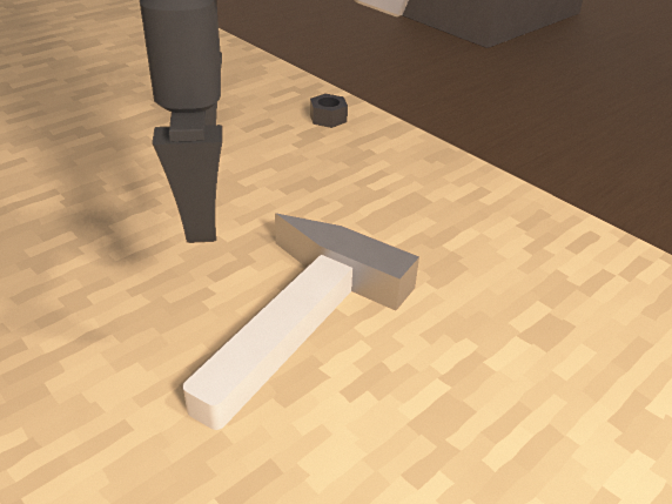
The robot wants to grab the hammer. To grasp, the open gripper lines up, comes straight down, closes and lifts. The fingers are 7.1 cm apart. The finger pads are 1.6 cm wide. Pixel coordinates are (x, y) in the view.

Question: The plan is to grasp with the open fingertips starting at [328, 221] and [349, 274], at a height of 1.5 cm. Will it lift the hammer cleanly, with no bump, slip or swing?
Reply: No.
